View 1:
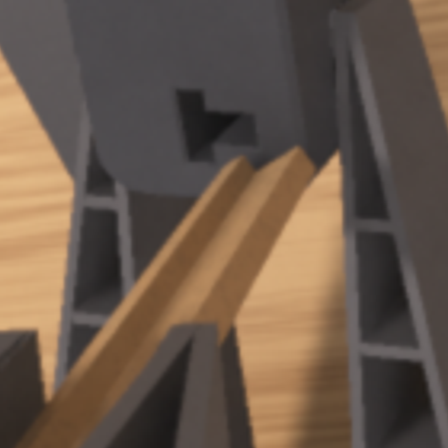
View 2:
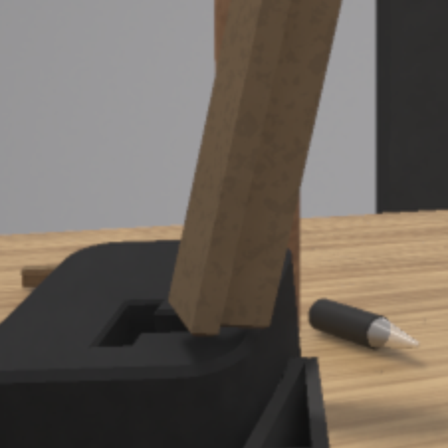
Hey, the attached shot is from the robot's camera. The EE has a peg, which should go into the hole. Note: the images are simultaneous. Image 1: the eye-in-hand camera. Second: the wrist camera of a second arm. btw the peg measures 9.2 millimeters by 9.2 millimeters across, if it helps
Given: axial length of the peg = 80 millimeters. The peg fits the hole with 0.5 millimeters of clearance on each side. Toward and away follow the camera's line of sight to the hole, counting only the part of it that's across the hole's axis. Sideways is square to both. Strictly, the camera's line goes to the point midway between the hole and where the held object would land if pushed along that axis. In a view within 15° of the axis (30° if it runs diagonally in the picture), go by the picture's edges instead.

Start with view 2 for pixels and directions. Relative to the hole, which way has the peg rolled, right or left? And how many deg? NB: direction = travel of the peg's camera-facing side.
Right, 30 degrees
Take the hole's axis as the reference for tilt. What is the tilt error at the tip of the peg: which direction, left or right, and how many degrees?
Left, 18°
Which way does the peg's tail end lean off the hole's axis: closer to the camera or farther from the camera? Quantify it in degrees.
Farther, 6 degrees
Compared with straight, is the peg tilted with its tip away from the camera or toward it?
It's tilted with its tip toward the camera.
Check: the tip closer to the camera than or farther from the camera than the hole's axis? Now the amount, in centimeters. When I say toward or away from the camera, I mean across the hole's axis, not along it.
Closer, 0.7 cm
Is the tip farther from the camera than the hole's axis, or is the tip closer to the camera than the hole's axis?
Closer
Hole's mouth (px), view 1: [217, 130]
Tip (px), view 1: [277, 175]
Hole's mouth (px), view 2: [157, 320]
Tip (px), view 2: [221, 322]
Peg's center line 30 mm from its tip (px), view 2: [282, 44]
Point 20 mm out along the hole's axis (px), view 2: [132, 149]
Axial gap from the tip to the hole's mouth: 0.2 cm
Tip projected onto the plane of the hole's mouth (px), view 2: [223, 339]
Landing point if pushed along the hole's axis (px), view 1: [284, 167]
